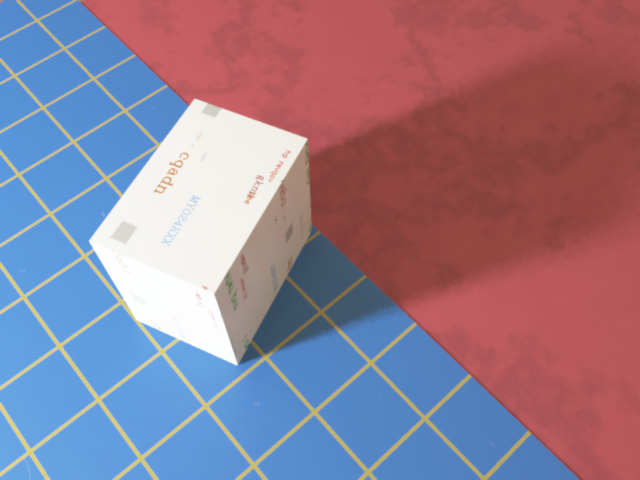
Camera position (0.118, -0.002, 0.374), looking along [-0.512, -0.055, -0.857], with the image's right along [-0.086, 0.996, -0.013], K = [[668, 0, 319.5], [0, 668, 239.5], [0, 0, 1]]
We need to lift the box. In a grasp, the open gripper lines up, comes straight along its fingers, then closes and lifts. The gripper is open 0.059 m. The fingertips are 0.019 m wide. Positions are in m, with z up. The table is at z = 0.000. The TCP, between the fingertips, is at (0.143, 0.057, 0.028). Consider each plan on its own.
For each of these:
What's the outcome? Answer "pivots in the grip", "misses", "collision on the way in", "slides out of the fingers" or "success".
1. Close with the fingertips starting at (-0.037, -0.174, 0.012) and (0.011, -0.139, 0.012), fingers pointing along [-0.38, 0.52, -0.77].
misses
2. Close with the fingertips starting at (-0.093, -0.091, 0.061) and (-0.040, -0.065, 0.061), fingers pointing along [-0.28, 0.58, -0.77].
collision on the way in
